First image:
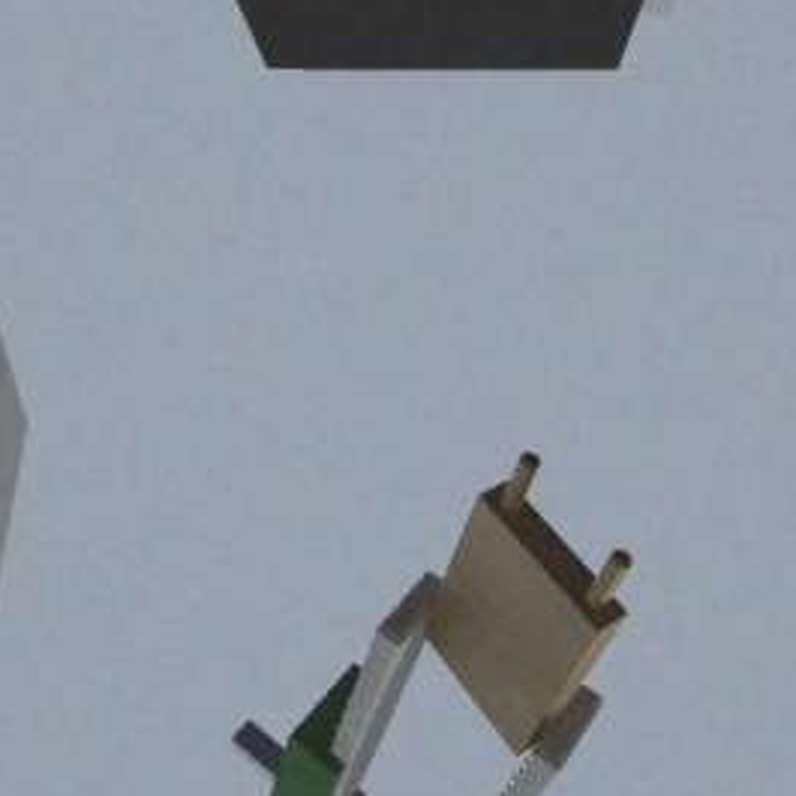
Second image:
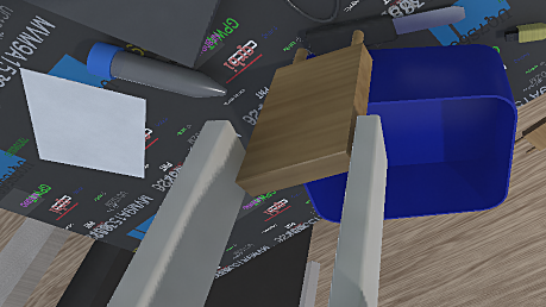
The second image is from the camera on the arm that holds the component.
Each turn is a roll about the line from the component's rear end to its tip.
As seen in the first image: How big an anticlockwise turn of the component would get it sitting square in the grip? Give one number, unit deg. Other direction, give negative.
17.8

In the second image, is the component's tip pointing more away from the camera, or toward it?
away

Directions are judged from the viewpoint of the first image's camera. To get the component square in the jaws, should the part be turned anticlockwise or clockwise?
anticlockwise

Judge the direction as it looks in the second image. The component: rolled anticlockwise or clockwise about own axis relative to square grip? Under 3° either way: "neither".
anticlockwise

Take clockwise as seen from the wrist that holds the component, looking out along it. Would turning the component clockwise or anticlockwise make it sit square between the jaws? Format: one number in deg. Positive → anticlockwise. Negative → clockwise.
-17.8
